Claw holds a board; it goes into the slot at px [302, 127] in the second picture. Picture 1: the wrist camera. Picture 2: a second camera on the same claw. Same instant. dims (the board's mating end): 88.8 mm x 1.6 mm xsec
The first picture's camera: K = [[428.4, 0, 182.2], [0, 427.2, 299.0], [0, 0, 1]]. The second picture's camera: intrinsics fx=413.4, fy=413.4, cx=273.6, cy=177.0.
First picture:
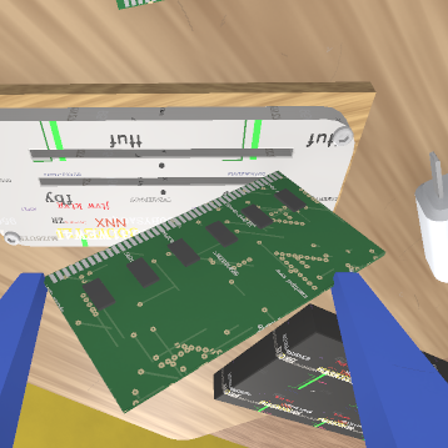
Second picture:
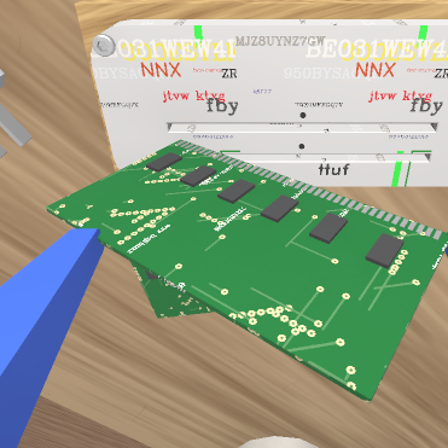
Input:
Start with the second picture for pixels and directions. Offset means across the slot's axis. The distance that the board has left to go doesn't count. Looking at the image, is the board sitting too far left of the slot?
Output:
Yes
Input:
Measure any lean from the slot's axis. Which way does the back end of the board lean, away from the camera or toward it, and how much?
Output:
Toward the camera, 6 degrees.
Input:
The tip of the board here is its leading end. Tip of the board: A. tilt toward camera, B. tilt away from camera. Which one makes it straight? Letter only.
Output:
A
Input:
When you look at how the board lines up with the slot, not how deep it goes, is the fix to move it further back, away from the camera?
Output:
No
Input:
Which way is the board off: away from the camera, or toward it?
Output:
away
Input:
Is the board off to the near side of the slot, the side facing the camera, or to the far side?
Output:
far
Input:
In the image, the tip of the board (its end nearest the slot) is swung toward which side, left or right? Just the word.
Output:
right
